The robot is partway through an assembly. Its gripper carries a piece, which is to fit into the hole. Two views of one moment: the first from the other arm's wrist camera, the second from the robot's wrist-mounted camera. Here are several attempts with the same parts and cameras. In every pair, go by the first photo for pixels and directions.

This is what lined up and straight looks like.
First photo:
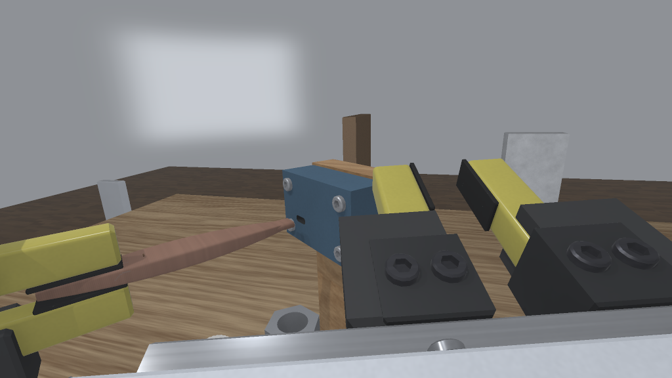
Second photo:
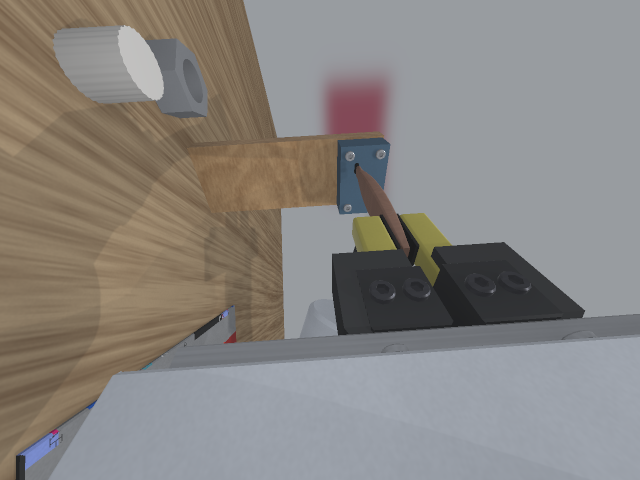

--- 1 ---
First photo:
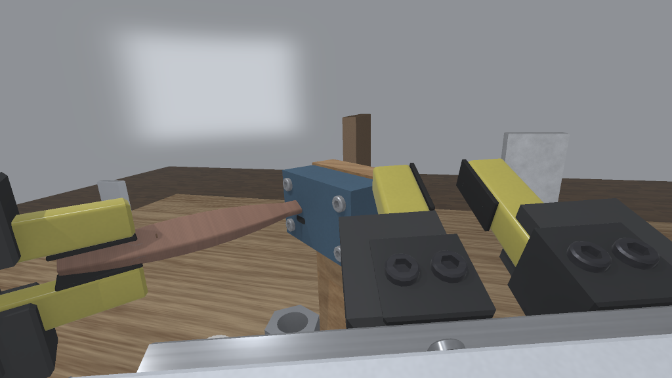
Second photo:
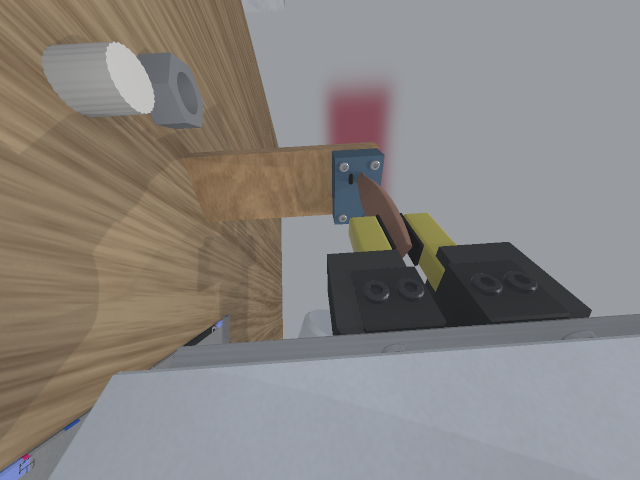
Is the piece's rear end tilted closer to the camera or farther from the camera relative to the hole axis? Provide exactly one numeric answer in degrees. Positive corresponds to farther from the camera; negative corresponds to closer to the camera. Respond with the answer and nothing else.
2.8
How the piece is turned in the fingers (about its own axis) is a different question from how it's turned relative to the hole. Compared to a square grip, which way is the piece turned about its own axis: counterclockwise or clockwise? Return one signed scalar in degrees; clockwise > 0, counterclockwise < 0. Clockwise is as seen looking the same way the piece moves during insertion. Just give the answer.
28.3
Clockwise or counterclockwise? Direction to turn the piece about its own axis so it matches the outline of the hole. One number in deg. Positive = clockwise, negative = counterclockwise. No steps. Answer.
-28.3
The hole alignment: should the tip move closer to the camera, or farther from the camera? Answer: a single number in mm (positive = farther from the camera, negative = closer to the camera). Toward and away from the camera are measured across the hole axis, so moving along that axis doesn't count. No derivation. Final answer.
1.5
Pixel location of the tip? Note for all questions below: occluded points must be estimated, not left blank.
(298, 206)
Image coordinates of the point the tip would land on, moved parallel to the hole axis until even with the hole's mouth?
(299, 206)

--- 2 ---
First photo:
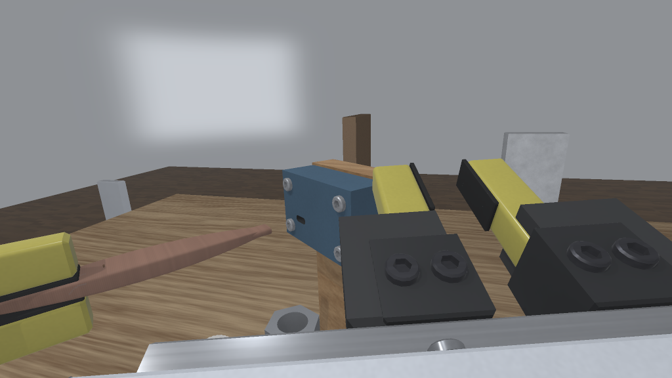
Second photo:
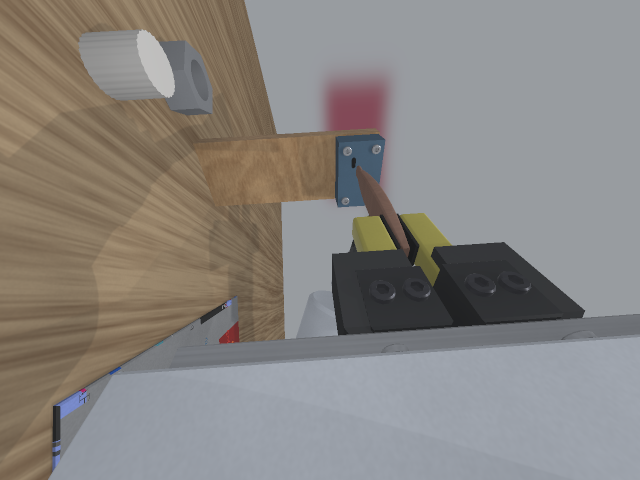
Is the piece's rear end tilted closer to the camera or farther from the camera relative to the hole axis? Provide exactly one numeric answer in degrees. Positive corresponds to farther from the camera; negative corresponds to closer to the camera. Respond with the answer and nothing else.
-0.1
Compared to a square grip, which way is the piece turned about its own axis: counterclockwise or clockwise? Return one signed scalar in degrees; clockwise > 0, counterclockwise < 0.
0.0
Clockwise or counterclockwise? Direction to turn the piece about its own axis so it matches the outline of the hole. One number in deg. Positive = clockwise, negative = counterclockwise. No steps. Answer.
0.0
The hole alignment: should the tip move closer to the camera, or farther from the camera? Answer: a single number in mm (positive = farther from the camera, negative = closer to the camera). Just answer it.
-0.1
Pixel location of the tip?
(268, 228)
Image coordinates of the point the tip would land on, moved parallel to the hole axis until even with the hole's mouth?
(300, 219)
